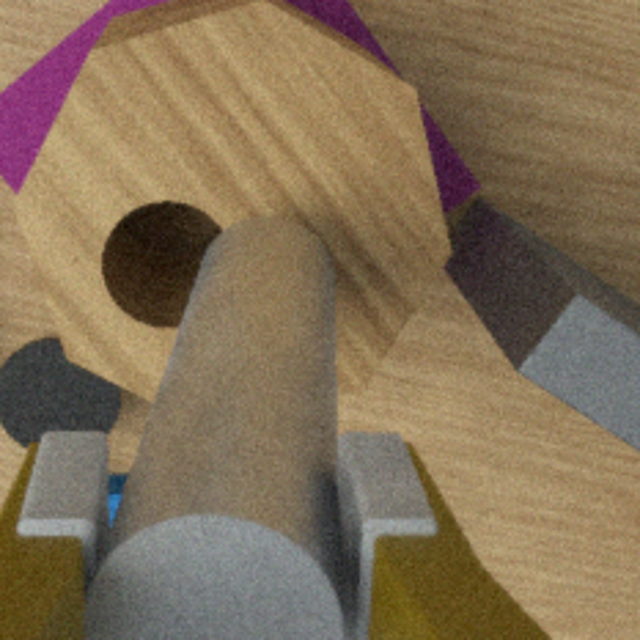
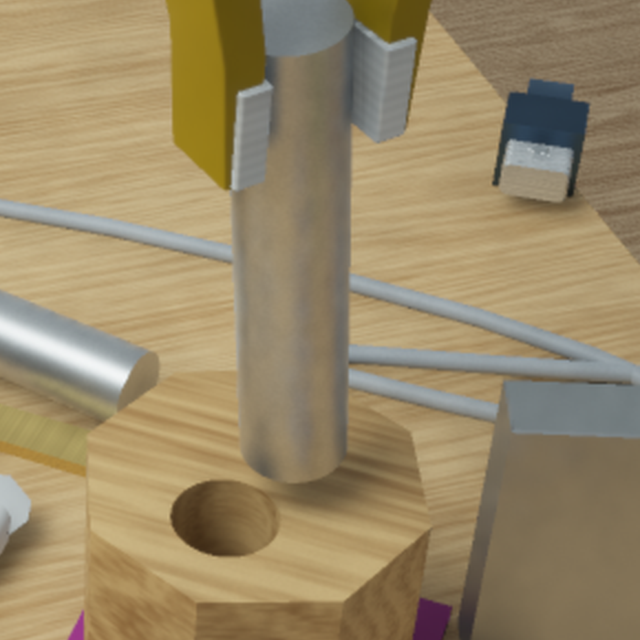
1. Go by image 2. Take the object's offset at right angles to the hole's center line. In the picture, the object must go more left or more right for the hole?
More left
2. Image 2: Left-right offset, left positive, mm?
-14.4 mm
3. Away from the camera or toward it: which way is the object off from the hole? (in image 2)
away
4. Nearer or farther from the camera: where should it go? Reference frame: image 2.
nearer
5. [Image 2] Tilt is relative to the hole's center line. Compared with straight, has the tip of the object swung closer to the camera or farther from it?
farther
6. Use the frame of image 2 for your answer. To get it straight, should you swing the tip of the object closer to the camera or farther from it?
closer
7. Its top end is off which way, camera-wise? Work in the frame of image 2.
Toward the camera.
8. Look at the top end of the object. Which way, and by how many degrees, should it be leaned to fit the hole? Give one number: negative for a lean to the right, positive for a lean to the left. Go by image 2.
-5°
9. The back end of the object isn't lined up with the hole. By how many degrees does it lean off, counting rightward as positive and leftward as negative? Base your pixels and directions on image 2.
-5°
